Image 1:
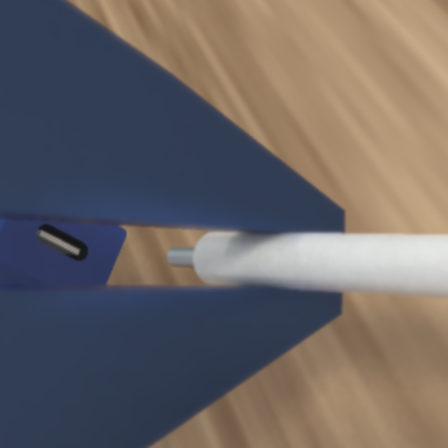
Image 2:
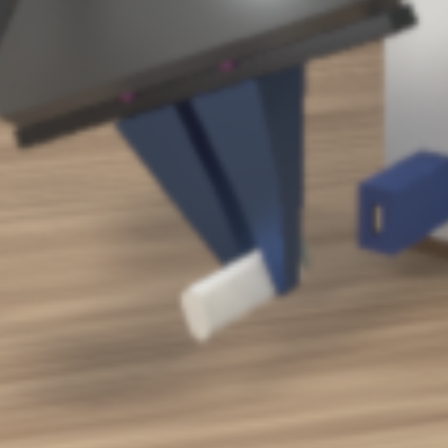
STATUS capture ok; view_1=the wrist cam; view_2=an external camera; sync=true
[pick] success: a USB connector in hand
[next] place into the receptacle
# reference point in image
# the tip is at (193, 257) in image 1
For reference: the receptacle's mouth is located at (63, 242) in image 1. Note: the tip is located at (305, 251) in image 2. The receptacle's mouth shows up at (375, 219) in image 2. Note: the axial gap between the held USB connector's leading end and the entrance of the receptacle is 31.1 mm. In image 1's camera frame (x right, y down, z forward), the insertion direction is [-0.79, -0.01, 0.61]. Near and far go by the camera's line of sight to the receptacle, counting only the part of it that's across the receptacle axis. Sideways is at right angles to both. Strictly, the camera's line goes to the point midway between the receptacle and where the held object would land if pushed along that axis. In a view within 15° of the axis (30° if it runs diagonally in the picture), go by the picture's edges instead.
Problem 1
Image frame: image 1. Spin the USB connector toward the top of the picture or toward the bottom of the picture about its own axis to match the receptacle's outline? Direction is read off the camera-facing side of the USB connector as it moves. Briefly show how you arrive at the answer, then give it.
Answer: Across its tip, its midline runs from (193, 267) to (194, 246)
Matched to the receptacle, that would run from (190, 266) to (197, 247)
So it's rolled about 23° toward the bottom of the picture
Final answer: Up
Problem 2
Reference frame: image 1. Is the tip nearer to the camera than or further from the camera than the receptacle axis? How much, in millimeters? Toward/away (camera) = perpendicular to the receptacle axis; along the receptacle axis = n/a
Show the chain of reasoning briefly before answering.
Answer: Image 1: tip at (193, 257), receptacle at (63, 242)
Image 2: tip at (305, 251), receptacle at (375, 219)
Let g be the gap along the axis, d the offset away from image 1's camera, and s the offset downward in image 1
s ≈ 1.3 mm
In image 1 it looks 15.0 mm out along the axis: 0.52 g + 0.85 d - 0.01 s = 15.0
In image 2 it looks -1.8 mm across the axis (down is positive): 0.98 d - 0.21 s = -1.8
Solving: g = 31.4 mm, d = -1.6 mm
Final answer: Nearer, 1.6 mm
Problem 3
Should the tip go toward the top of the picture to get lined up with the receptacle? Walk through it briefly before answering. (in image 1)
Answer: Tip at (193, 257), receptacle at (63, 242)
Gap along the axis ≈ 31.1 mm
Pushed straight in, it lands at (52, 251)
Its miss has a component of 9.3 px toward the bottom of the picture
Scale that way ≈ 7.02 px/mm
Offset = 9.3 / 7.02 = 1.3 mm
Final answer: Yes
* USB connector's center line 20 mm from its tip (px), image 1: (311, 261)
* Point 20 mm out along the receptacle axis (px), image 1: (149, 245)
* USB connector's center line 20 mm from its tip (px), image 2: (260, 277)
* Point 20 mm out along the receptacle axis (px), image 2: (335, 243)
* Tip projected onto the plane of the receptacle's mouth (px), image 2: (370, 215)
